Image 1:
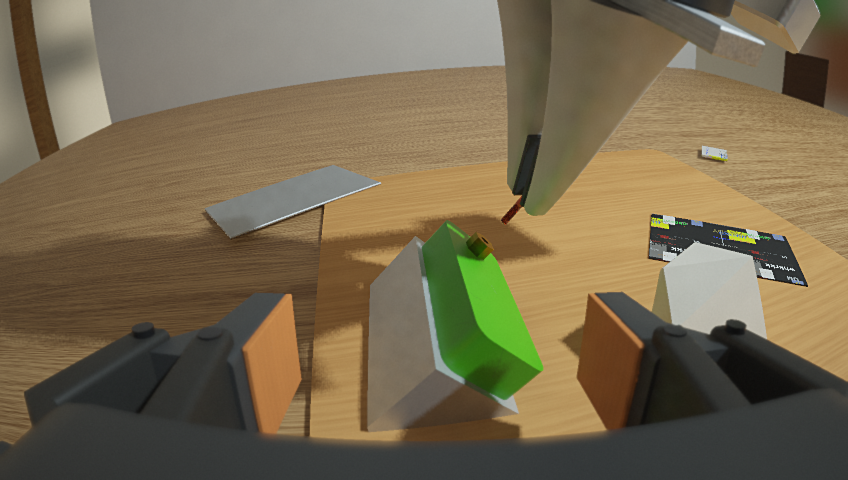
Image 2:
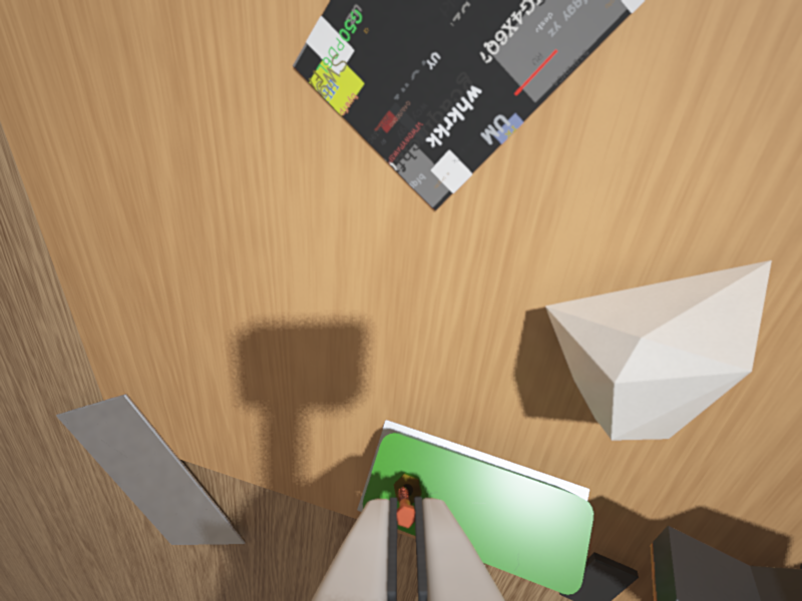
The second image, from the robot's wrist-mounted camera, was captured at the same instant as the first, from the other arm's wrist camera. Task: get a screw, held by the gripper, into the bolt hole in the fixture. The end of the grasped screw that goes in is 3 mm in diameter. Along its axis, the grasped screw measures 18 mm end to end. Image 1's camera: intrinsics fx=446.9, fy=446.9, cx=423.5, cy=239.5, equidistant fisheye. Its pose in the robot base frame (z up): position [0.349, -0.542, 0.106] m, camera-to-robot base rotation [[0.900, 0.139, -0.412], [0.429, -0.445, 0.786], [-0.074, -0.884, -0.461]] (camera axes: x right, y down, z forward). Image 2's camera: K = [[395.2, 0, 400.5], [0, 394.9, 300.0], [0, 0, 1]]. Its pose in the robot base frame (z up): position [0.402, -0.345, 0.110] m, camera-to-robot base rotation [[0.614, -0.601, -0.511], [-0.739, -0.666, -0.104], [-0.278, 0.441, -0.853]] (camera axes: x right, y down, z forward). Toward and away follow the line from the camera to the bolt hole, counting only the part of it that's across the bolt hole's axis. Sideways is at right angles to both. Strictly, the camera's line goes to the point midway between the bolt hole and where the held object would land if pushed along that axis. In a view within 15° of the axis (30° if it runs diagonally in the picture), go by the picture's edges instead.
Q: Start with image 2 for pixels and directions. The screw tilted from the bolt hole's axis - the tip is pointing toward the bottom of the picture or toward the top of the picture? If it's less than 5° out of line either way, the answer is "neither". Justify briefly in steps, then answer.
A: Tip at (403, 492)
10 mm back along its center line: (404, 505)
If it were straight, that would be at (400, 498)
The difference has a component of 7.3 px toward the bottom of the picture
At about 3.98 px/mm, that's 7.3 / 3.98 = 1.8 mm
Its back end leans asin(1.8 / 10) = 10° that way, so its tip points toward the top of the picture
Final answer: Up

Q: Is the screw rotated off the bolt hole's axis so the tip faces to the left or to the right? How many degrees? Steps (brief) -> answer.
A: Tip at (403, 492)
10 mm back along its center line: (404, 505)
If it were straight, that would be at (400, 498)
The difference has a component of 4.5 px to the right
At about 3.59 px/mm, that's 4.5 / 3.59 = 1.3 mm
Its back end leans asin(1.3 / 10) = 7° that way, so its tip points to the left
Final answer: Left, 7°

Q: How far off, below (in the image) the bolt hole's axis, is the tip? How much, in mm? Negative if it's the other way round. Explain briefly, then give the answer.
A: Tip at (403, 492), bolt hole at (407, 489)
Gap along the axis ≈ 9.9 mm
Pushed straight in, it lands at (405, 487)
Its miss has a component of 2.6 px toward the top of the picture
Scale that way ≈ 3.36 px/mm
Offset = 2.6 / 3.36 = 0.8 mm
Final answer: -0.8
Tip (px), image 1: (503, 221)
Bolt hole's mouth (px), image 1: (485, 240)
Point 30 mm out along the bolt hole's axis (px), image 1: (540, 183)
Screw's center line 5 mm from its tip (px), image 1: (512, 212)
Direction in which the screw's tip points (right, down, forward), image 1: [-0.55, 0.68, 0.49]
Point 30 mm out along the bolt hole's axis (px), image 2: (399, 509)
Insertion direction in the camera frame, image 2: [0.09, 0.29, 0.95]
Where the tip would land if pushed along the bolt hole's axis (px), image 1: (485, 240)

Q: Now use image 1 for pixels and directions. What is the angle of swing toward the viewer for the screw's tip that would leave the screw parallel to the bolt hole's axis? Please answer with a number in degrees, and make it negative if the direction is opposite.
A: 13
